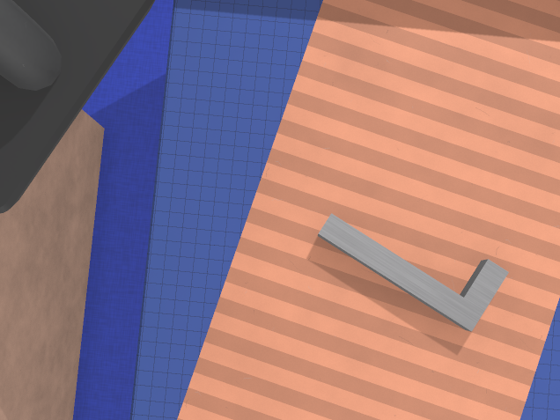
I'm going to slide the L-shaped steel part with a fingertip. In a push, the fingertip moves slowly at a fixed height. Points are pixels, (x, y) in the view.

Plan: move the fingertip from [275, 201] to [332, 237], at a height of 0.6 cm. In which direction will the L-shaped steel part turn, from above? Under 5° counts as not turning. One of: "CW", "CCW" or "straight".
straight
